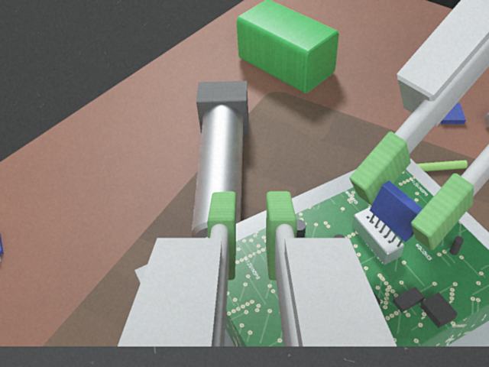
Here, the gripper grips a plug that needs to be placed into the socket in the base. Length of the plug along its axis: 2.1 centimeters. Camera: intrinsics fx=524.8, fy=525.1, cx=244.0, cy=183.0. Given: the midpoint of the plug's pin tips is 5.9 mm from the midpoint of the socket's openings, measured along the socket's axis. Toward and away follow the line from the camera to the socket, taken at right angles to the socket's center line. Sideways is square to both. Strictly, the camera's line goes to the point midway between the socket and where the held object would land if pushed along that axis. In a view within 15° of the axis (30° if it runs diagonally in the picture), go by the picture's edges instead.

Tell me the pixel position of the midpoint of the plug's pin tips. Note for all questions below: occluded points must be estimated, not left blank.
(383, 233)
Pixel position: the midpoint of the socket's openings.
(378, 229)
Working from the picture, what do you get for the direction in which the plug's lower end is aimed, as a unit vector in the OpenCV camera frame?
[-0.12, 0.62, 0.78]
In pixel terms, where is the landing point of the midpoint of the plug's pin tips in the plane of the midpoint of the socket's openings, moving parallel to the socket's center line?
(381, 243)
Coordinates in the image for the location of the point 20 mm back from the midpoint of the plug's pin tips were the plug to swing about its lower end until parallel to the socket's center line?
(393, 197)
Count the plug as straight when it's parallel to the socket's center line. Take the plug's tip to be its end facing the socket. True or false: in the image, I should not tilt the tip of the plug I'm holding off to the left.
True
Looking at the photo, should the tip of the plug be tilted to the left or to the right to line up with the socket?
To the right.
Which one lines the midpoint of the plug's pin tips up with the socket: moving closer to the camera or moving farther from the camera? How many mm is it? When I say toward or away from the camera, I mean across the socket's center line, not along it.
Farther, 5.8 mm
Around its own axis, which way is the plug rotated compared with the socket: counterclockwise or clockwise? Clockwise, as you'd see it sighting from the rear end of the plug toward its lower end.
Counterclockwise
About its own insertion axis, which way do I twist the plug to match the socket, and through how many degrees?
Clockwise, through 13 degrees.
